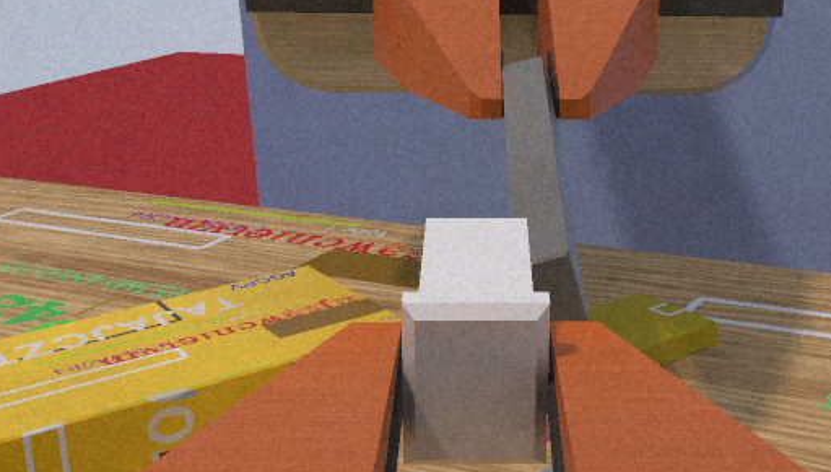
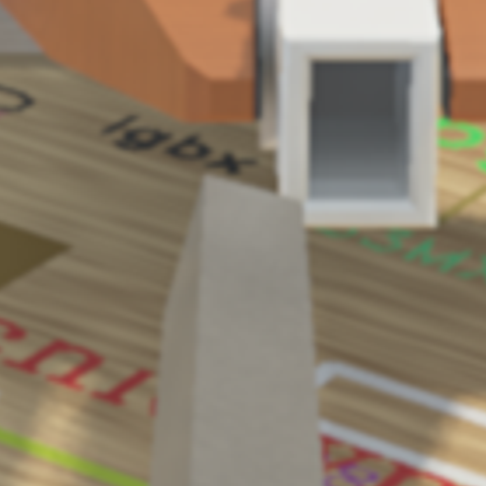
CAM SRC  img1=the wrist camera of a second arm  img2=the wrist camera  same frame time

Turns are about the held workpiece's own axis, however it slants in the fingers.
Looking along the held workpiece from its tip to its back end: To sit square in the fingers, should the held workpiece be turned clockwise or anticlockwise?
Clockwise

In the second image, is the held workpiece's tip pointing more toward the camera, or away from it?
Away

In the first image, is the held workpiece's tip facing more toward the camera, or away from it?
Toward

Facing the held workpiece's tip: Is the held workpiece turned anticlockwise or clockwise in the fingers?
Anticlockwise

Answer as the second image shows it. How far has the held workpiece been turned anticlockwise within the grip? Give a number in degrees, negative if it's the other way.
-16

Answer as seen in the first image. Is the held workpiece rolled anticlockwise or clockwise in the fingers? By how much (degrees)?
Anticlockwise, 16°
